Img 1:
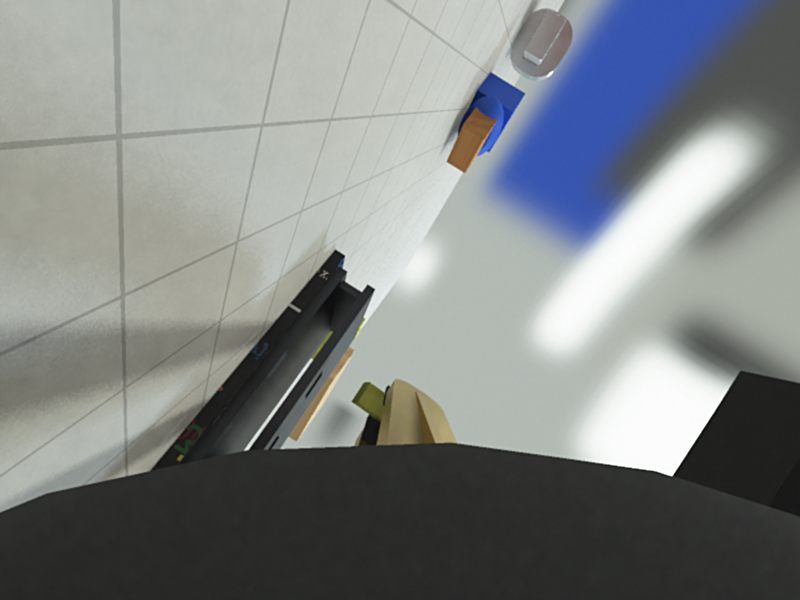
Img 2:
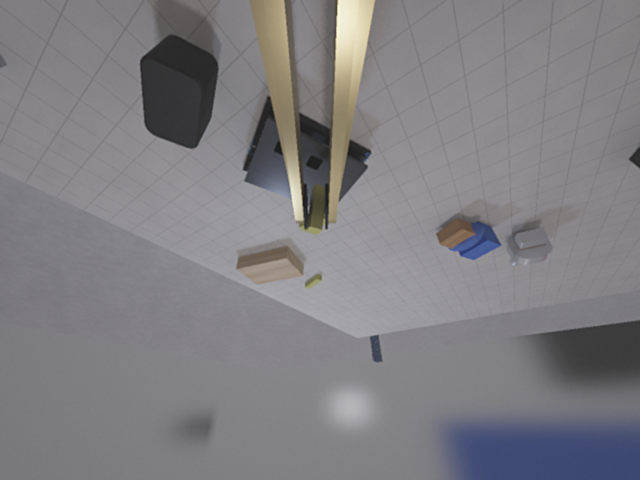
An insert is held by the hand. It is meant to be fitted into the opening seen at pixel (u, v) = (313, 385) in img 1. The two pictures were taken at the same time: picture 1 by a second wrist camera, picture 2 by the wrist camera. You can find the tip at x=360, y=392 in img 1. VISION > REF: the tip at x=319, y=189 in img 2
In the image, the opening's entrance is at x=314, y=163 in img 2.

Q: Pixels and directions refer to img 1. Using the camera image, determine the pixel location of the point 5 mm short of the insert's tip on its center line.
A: x=371, y=399

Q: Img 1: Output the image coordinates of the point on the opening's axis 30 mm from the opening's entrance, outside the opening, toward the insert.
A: x=389, y=433

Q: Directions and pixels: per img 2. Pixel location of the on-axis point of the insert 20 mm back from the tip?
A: x=316, y=214

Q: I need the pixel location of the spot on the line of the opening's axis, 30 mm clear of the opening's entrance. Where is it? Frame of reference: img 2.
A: x=313, y=193

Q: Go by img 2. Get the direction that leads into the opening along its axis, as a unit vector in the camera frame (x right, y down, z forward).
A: [-0.01, -0.81, 0.59]

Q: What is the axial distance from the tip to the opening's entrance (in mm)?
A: 15

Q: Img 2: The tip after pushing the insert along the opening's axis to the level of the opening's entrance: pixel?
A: x=319, y=175

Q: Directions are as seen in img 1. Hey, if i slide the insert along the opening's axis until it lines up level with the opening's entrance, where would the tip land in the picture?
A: x=326, y=370

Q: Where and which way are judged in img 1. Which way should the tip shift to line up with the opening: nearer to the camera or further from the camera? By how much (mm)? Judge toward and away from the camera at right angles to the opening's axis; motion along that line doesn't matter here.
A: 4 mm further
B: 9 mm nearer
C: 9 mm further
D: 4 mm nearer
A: B

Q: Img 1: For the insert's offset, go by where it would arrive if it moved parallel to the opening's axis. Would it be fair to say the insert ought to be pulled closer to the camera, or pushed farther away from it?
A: pulled

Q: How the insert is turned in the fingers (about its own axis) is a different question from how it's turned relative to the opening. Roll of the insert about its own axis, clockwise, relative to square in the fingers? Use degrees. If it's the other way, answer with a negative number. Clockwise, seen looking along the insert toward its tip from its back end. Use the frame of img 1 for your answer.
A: 23

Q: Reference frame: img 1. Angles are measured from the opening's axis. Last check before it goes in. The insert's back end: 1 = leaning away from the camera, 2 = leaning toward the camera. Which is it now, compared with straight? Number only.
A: 1

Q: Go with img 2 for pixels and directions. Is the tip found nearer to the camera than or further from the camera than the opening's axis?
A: further

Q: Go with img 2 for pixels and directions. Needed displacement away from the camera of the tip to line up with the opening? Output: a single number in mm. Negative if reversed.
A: -10
